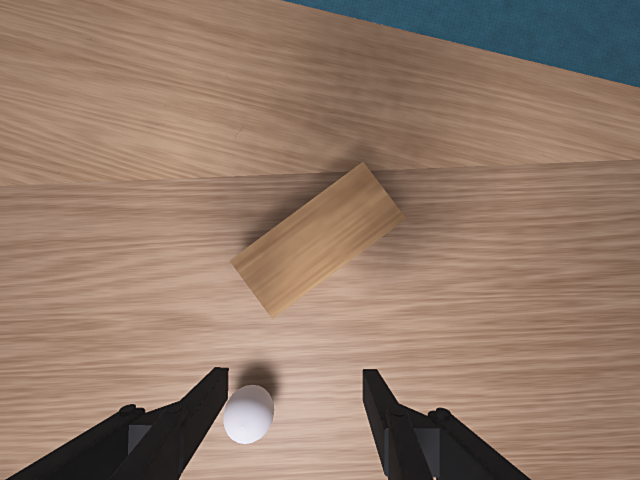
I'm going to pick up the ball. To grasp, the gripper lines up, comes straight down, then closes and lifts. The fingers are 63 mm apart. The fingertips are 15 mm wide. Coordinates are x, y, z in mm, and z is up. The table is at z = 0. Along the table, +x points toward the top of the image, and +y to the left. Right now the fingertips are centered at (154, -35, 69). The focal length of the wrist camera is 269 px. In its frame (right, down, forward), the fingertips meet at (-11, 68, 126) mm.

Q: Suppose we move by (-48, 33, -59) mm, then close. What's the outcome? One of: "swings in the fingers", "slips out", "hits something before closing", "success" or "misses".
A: success
